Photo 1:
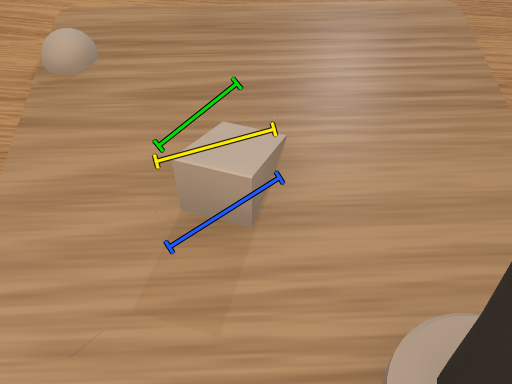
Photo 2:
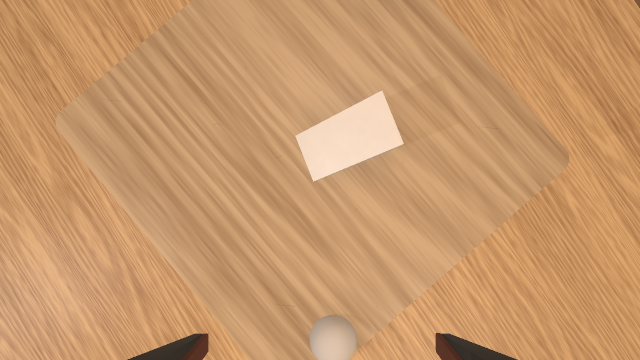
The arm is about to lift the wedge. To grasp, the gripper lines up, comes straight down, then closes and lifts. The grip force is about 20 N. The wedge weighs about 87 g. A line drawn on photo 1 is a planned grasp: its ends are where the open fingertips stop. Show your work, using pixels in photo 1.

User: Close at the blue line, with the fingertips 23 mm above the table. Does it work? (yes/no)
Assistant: Open fingertips: [169, 247] and [279, 177]
Way in: clear.
The fingers overlap it by 24 mm from their tips.
They meet a corner or a slope.
That's too steep for friction to hold.
Answer: no
